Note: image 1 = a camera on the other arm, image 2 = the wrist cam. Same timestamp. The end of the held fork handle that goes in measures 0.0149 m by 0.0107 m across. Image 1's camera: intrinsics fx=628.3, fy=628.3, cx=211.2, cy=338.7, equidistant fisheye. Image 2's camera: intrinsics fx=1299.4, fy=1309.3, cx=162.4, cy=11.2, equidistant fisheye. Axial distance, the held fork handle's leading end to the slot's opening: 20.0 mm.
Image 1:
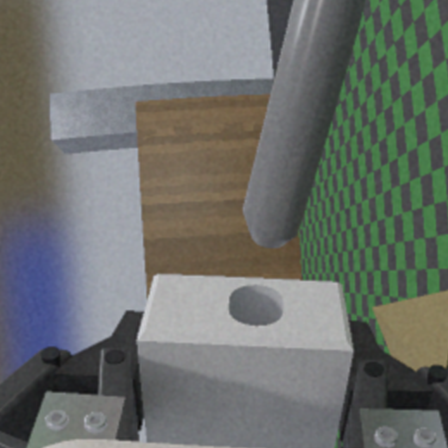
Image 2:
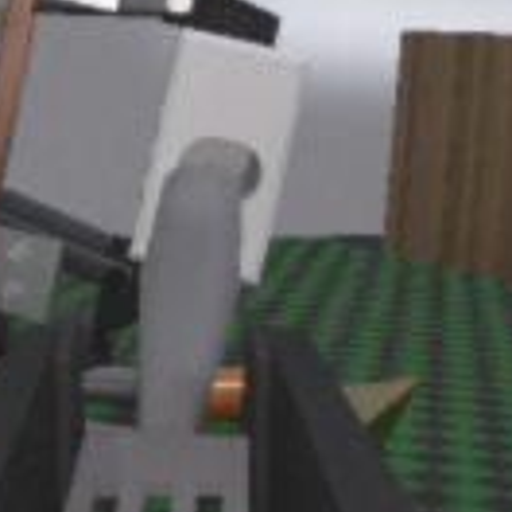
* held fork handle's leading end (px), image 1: (266, 236)
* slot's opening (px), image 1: (256, 304)
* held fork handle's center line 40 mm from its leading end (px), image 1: (315, 53)
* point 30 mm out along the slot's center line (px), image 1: (262, 185)
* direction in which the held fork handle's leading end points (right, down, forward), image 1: [-0.18, 0.75, 0.64]
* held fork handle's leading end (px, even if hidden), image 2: (202, 185)
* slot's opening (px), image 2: (220, 170)
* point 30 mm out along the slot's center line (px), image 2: (227, 191)
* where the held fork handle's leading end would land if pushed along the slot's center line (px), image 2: (199, 172)
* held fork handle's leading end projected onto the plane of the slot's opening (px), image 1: (261, 314)
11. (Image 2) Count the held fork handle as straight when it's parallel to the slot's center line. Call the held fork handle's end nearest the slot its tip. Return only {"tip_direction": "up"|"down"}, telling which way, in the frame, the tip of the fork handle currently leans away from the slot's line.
{"tip_direction": "up"}
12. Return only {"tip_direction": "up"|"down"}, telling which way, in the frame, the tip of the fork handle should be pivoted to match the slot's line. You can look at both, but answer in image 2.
{"tip_direction": "down"}
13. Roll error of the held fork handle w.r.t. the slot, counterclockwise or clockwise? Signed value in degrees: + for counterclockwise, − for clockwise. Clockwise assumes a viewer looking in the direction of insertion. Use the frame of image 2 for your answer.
14
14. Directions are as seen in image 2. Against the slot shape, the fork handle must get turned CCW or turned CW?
CW
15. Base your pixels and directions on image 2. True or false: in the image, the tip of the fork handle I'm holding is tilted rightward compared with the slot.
True
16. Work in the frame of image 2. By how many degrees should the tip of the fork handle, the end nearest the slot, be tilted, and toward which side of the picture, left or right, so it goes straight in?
4° to the left
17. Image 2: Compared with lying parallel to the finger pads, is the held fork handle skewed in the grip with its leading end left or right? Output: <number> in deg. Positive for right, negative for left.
4
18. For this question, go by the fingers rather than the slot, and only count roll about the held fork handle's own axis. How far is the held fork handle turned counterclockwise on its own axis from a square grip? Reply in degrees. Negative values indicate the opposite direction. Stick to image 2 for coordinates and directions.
2
